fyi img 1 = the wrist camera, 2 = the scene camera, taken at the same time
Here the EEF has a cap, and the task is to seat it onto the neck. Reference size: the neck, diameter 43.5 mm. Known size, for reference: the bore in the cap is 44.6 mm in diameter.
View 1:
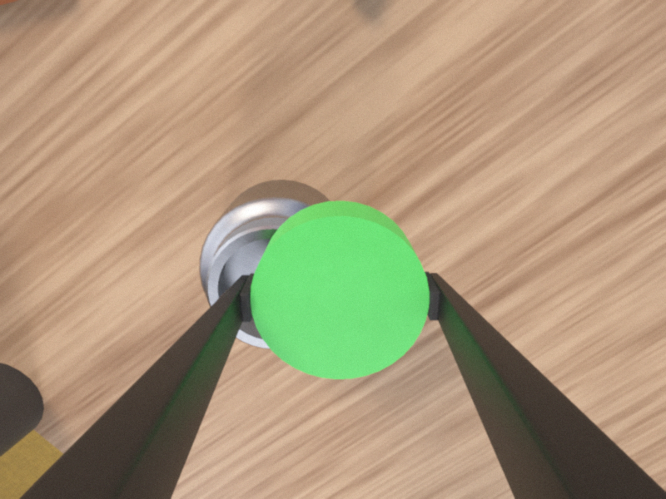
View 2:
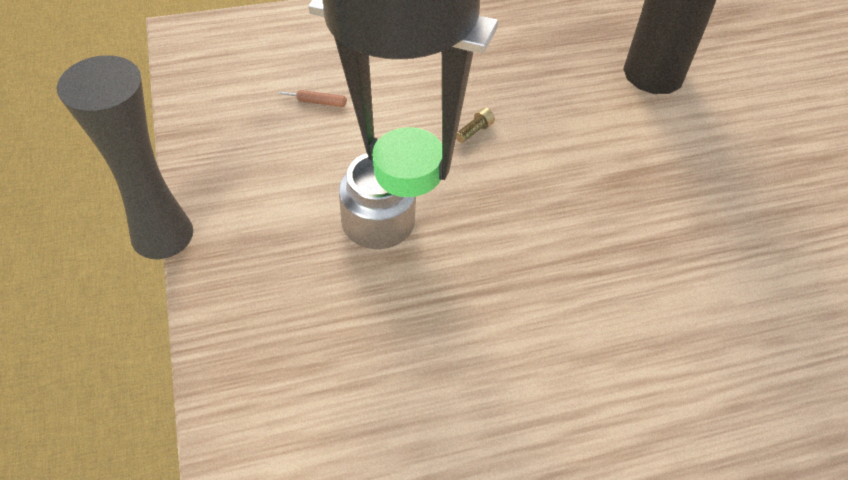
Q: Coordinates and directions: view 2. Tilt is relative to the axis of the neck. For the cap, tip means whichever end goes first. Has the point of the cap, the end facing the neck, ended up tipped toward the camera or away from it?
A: Toward the camera
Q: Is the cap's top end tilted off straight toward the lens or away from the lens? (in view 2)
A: Away from the lens, 2 degrees.
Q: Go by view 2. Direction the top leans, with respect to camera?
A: Away from the camera.
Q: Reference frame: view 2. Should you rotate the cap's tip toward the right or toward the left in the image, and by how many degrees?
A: Toward the left, 3°
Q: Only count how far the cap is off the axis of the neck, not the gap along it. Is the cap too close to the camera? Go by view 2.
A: Yes.
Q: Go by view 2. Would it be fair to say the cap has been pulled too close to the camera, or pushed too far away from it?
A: pulled
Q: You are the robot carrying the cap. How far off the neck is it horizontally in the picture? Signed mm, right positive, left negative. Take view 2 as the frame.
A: +21.6 mm
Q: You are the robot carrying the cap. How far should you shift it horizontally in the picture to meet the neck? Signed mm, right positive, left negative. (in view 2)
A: -21.6 mm
